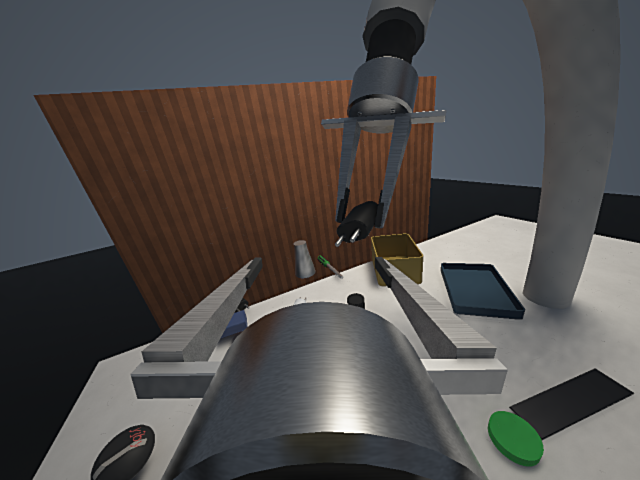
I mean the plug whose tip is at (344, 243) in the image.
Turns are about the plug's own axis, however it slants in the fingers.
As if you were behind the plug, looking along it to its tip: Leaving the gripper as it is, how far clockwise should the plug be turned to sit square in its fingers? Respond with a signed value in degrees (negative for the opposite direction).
-30
